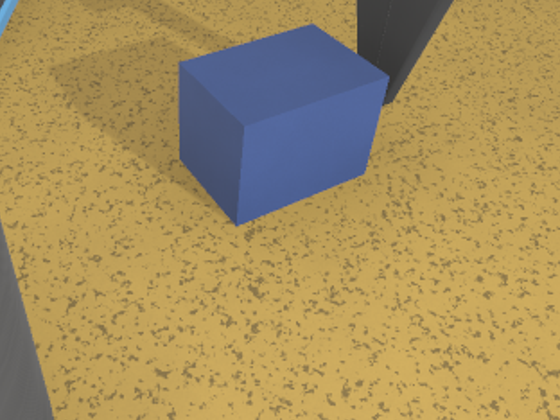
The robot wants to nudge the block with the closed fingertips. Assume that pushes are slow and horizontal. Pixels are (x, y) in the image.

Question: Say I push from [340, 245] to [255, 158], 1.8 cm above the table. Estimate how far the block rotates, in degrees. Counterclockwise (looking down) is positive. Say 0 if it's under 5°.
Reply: -25
